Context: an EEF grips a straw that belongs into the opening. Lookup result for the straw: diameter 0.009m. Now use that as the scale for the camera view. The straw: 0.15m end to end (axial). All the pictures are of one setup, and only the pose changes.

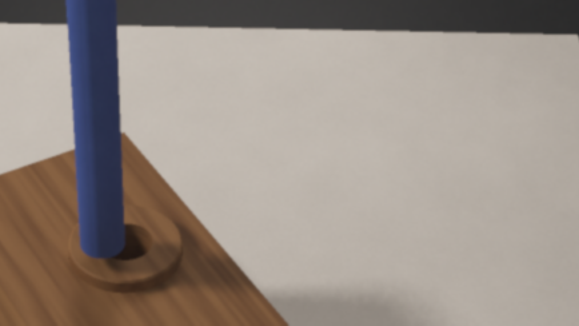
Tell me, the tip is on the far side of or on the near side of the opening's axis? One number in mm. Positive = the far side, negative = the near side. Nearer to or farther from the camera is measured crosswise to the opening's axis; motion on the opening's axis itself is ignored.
-4.2
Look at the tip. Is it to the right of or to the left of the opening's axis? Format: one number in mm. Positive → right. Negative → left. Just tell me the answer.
-4.7
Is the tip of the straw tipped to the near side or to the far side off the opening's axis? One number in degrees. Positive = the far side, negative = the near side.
1
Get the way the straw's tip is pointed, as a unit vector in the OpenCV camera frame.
[-0.01, 0.84, 0.55]

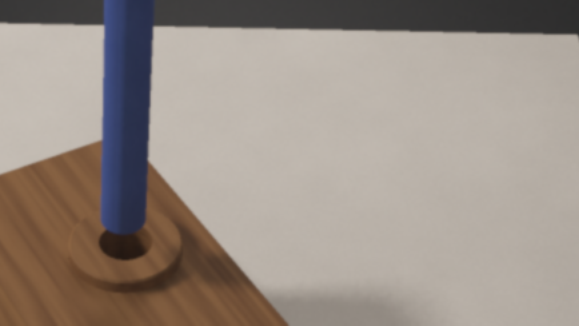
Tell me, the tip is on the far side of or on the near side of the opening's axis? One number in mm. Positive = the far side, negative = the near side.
-3.9
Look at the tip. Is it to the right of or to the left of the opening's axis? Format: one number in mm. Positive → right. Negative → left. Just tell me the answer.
-0.4
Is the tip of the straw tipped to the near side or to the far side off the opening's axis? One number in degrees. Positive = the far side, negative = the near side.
2
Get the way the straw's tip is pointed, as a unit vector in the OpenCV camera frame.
[-0.05, 0.82, 0.56]

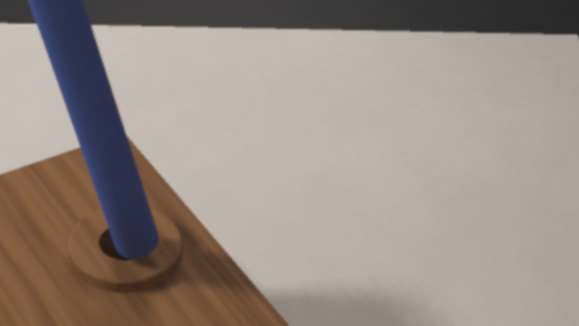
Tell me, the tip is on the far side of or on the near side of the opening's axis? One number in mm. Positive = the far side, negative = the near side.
-3.2
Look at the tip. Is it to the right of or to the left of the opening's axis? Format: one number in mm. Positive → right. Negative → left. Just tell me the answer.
2.3
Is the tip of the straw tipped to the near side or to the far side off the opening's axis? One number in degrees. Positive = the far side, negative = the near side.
9
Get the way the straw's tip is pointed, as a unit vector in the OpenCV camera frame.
[0.17, 0.73, 0.66]

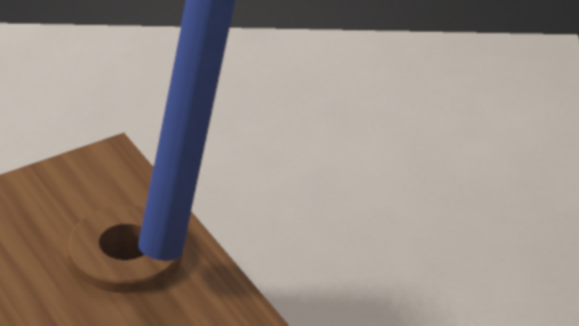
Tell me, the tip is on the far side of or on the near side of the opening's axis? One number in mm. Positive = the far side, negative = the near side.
-7.5
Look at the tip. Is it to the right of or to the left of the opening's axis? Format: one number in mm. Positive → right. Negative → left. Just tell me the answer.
7.1
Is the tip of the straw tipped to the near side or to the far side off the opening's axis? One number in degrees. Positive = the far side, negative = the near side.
-8
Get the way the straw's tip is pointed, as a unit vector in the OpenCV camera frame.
[-0.18, 0.90, 0.41]

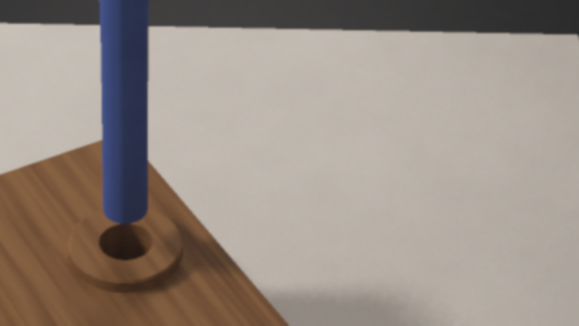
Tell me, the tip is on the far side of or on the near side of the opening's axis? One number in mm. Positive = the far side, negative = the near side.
0.0
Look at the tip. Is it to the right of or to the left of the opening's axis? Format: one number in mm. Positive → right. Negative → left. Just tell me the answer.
0.0
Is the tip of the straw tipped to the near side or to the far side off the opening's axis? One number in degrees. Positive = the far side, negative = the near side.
0
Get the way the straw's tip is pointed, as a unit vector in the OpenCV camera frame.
[-0.03, 0.84, 0.54]

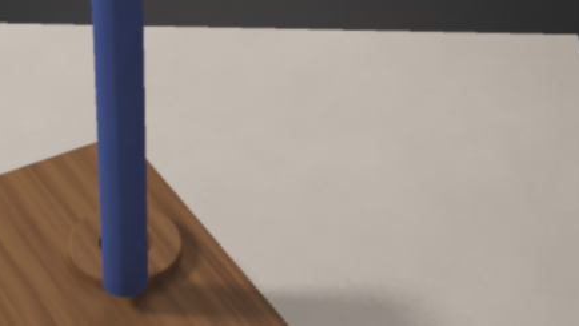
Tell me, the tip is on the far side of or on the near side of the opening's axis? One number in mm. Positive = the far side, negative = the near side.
-12.7
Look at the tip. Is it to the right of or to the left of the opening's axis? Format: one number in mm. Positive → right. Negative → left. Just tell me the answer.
-0.1
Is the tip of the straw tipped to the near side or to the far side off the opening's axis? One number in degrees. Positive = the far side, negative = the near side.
1
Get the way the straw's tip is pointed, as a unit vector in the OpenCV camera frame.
[-0.01, 0.84, 0.55]
